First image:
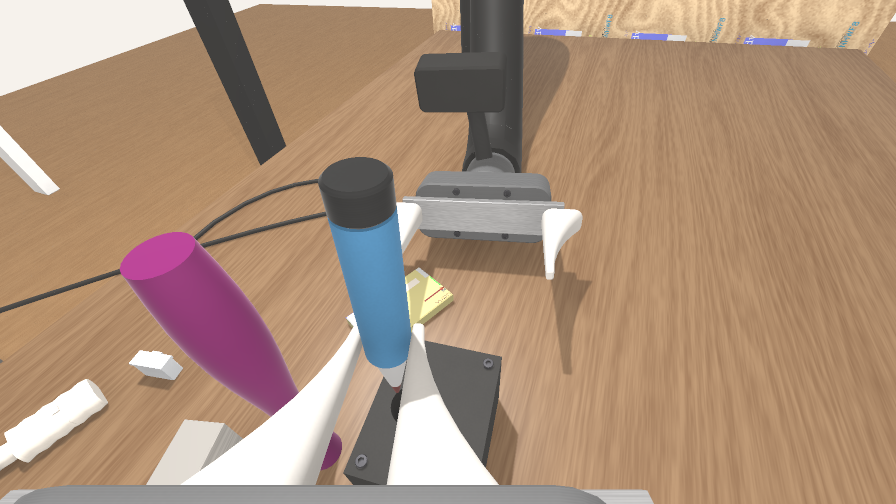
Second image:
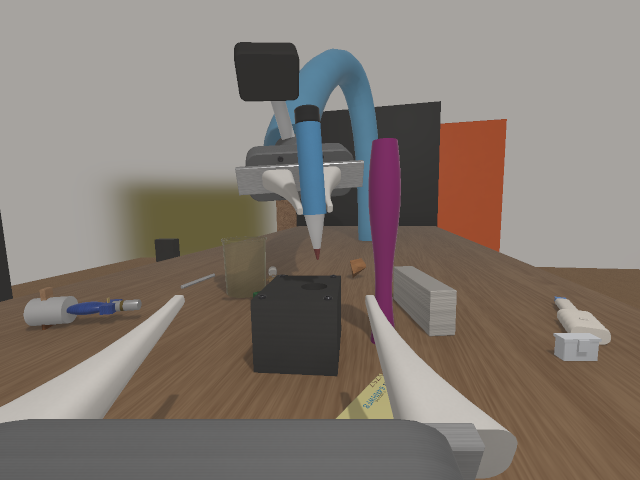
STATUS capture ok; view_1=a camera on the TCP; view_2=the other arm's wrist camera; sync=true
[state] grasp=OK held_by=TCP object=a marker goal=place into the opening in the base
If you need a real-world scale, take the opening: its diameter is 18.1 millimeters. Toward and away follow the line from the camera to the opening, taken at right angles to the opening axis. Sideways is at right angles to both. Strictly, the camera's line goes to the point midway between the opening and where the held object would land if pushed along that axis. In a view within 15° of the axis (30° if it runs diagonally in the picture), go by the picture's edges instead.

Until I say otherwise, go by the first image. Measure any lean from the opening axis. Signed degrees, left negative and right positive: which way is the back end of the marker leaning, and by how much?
+3.7°
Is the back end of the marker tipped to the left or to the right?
right
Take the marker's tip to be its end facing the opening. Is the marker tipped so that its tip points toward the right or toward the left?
Its tip points toward the left.
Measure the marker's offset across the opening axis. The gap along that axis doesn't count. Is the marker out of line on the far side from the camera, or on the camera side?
On the camera side, 1 mm.
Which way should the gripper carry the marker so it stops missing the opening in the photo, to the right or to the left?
It should carry it to the right.
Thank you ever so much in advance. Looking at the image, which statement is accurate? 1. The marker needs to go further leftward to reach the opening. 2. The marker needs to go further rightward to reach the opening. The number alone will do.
2
